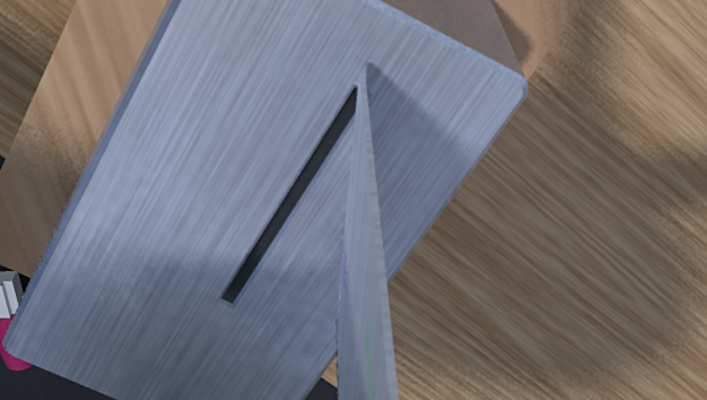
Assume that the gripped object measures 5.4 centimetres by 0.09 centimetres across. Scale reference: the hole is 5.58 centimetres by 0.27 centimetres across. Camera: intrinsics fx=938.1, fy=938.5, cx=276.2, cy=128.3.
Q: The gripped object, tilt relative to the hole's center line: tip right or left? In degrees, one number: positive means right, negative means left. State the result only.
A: 0
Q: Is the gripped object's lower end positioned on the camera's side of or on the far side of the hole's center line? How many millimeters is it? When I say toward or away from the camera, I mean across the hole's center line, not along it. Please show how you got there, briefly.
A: Tip at [349, 205], hole at [289, 204]
Gap along the axis ≈ 8.7 mm
Pushed straight in, it lands at [348, 181]
Its miss has a component of 23.9 px towards the camera
Scale that way ≈ 4.4 px/mm
Offset = 23.9 / 4.4 = 5.4 mm
Answer: 5.4 mm to the camera's side
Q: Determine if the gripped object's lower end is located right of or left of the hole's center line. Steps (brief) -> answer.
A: Tip at [349, 205], hole at [289, 204]
Gap along the axis ≈ 8.7 mm
Pushed straight in, it lands at [348, 181]
Its miss has a component of 58.5 px right
Scale that way ≈ 5.14 px/mm
Offset = 58.5 / 5.14 = 11.4 mm
Answer: Right
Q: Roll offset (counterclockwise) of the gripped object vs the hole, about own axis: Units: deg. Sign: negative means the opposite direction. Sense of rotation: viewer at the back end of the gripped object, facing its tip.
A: 25
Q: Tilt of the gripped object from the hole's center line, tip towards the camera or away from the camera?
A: Away
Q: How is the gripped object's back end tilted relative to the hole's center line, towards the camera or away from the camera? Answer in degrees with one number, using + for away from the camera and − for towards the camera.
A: -2
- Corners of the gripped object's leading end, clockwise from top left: [358, 77], [363, 77], [340, 318], [336, 317]
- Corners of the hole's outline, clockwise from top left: [354, 88], [367, 95], [232, 305], [220, 300]
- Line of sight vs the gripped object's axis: 30°
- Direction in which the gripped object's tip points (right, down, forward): [0.04, -0.44, 0.90]
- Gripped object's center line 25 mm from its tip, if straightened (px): [352, 288]
